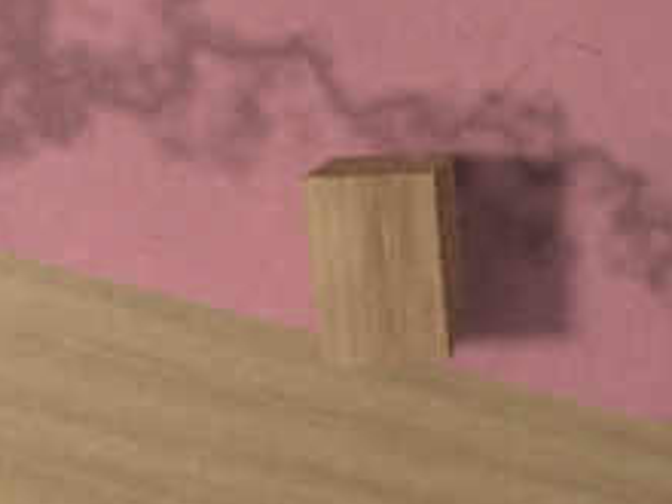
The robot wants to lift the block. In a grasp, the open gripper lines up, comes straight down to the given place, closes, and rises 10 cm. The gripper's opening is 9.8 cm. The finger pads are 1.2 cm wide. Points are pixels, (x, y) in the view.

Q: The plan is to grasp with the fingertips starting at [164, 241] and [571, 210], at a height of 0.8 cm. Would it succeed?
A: Yes.
